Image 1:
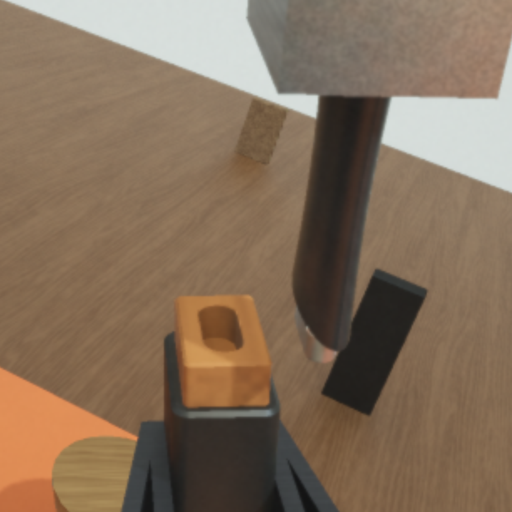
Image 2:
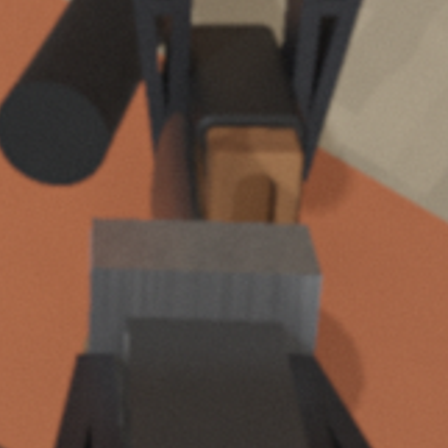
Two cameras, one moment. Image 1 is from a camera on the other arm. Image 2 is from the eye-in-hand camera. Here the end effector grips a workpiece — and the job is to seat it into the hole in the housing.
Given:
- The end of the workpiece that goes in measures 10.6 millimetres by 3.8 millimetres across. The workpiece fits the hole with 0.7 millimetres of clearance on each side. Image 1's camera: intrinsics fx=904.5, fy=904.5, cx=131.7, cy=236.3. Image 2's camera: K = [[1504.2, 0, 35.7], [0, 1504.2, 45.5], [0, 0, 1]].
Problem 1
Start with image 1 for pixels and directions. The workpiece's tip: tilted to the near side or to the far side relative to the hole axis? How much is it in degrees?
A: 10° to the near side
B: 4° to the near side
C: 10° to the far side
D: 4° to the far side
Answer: D
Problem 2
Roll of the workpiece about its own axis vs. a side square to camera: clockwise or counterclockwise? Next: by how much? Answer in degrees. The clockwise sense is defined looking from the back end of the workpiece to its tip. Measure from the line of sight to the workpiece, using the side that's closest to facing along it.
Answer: counterclockwise, 15°
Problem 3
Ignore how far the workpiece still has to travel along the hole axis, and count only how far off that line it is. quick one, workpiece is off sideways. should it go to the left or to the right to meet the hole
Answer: to the left
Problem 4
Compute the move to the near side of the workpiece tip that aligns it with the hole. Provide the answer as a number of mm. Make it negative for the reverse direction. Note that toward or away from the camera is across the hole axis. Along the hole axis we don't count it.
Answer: -6.4
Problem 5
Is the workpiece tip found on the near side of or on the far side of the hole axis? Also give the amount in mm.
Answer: near side, 6.4 mm
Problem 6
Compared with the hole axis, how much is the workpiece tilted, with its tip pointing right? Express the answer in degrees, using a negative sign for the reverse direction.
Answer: -3
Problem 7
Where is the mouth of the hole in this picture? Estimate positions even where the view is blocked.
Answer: (220, 326)
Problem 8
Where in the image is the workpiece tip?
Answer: (314, 337)
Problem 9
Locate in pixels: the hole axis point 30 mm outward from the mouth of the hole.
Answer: (228, 109)
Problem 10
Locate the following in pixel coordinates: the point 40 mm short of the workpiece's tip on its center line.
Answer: (363, 16)
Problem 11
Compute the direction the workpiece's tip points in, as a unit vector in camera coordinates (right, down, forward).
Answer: [-0.03, 0.87, 0.50]
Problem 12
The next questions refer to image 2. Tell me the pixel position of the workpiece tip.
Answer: (174, 170)
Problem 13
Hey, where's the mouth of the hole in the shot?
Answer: (254, 216)
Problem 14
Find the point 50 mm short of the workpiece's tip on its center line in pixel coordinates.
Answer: (202, 417)
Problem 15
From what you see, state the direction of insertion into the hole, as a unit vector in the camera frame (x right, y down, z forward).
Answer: [0.00, -0.43, 0.90]
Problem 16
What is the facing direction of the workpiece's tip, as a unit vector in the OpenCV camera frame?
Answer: [0.04, -0.36, 0.93]
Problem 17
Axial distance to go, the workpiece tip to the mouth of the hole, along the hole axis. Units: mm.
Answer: 3.3 mm
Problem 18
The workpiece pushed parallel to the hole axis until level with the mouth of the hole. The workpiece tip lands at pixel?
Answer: (172, 156)
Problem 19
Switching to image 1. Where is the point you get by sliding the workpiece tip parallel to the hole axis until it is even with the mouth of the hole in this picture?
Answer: (312, 360)
